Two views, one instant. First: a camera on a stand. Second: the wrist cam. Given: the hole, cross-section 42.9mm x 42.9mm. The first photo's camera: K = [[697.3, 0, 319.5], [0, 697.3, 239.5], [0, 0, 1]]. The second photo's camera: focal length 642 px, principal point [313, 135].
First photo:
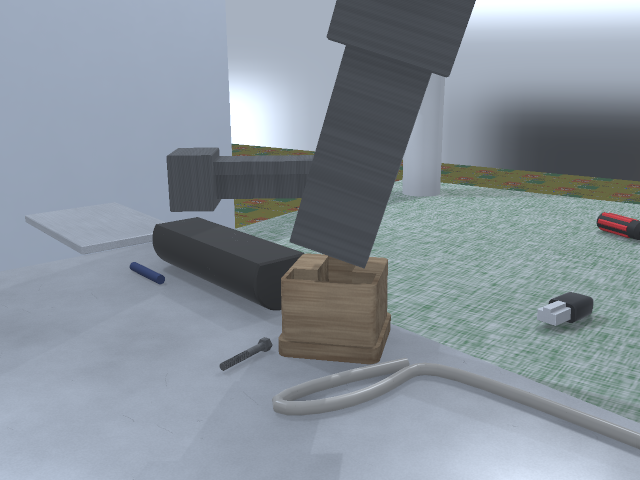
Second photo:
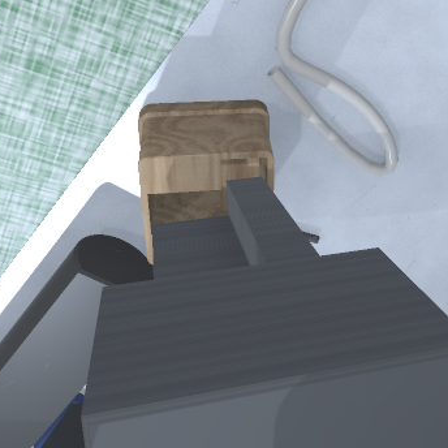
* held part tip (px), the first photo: [334, 241]
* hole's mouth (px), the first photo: [336, 268]
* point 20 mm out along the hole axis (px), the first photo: [336, 230]
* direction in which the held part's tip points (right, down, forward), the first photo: [-0.27, 0.88, 0.38]
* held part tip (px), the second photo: [210, 236]
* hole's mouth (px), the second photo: [209, 210]
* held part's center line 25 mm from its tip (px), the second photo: [218, 262]
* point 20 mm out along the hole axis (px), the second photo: [211, 244]
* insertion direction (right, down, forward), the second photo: [-0.17, -0.47, 0.87]
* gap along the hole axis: 14.0 mm
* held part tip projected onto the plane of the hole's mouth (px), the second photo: [209, 213]
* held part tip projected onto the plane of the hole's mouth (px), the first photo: [334, 268]

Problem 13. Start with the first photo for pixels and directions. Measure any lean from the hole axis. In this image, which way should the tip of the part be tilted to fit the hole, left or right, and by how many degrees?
Right, 16 degrees

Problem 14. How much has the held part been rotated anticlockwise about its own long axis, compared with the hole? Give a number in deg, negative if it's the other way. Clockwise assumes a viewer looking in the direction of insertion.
+1

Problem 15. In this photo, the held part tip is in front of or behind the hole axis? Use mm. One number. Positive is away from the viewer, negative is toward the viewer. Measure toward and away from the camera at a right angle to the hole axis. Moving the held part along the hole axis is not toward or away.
+0.2

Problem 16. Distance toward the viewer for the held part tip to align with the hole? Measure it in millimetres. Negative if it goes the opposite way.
+0.2

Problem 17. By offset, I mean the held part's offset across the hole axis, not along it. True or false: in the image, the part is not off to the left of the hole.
False

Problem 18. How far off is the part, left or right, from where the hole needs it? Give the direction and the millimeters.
1.0 mm left

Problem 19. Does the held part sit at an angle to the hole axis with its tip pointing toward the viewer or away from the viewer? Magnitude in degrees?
8° away
